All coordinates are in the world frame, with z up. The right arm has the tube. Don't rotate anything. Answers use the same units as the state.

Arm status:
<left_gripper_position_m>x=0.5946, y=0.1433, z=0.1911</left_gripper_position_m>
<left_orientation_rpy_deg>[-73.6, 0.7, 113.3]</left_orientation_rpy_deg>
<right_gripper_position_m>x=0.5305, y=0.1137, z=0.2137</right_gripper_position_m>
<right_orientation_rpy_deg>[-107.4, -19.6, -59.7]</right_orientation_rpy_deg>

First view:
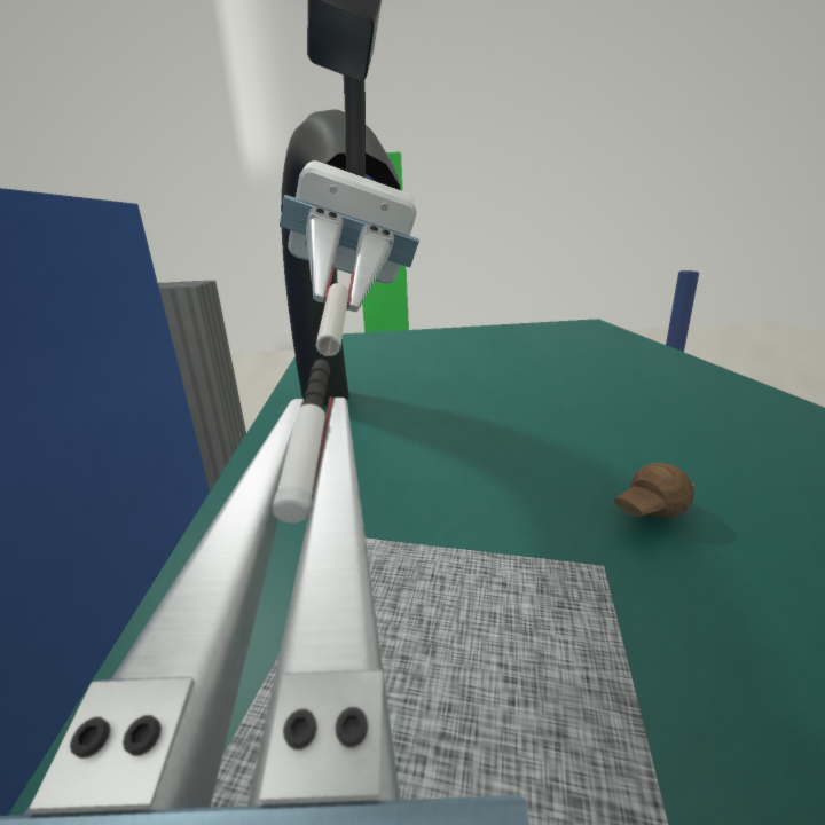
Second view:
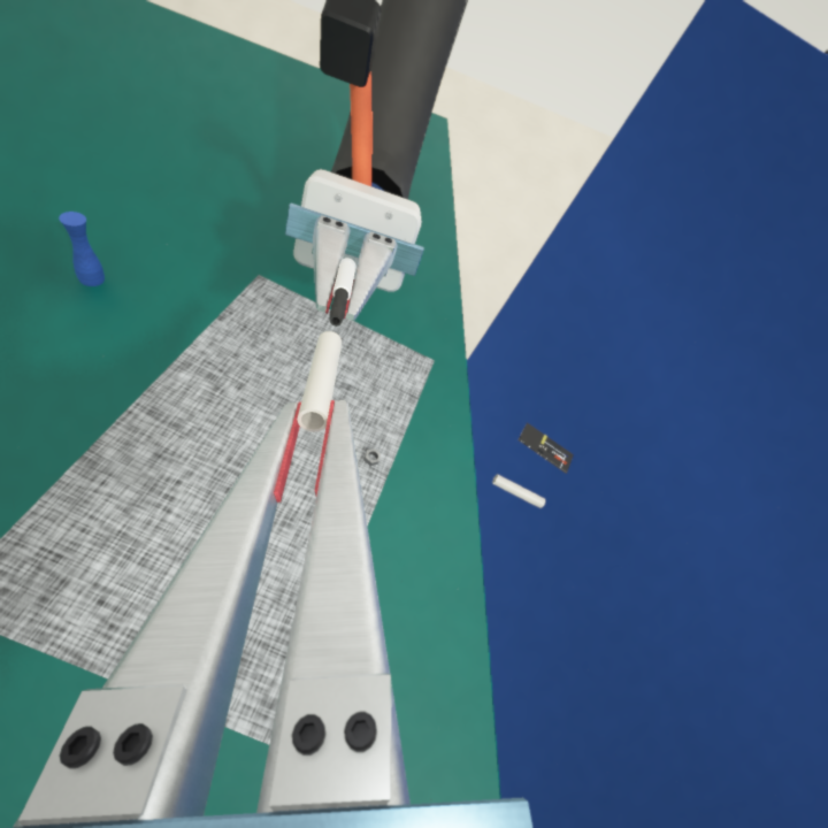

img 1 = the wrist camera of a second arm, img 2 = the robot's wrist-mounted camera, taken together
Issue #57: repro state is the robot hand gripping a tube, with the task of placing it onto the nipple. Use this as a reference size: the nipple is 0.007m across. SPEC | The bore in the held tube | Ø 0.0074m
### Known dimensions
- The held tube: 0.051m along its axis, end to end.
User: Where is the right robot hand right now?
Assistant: x=0.5305, y=0.1137, z=0.2137
